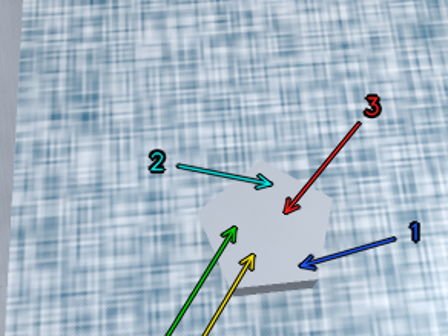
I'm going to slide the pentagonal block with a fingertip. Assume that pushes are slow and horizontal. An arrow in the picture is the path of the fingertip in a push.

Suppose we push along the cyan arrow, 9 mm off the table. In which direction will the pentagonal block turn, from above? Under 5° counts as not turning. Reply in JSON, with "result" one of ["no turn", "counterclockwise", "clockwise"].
{"result": "clockwise"}

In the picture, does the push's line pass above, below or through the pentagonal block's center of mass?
Above it

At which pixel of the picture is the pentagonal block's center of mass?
(267, 233)

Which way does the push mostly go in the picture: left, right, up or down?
right

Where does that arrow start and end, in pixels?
From (178, 165) to (269, 183)
